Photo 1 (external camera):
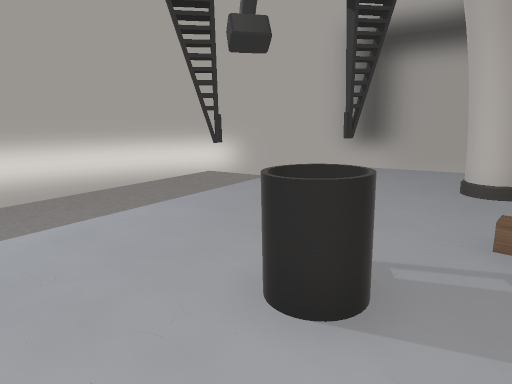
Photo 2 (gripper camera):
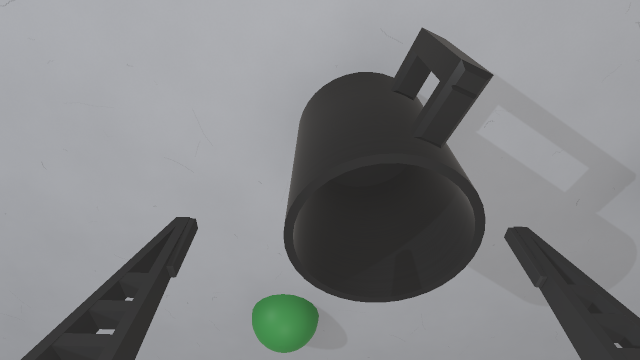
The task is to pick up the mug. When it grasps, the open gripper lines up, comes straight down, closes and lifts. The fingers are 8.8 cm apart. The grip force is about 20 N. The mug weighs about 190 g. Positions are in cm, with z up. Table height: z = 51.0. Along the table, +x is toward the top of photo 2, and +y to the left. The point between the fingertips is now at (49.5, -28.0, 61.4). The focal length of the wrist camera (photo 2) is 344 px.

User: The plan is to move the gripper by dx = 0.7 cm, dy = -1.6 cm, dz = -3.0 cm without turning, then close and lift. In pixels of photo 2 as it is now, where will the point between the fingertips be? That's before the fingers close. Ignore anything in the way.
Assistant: (394, 153)

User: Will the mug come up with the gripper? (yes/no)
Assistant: no

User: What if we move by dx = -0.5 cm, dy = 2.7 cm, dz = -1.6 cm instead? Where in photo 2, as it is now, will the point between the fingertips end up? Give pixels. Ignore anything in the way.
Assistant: (265, 206)

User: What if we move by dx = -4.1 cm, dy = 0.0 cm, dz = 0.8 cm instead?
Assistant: (347, 335)
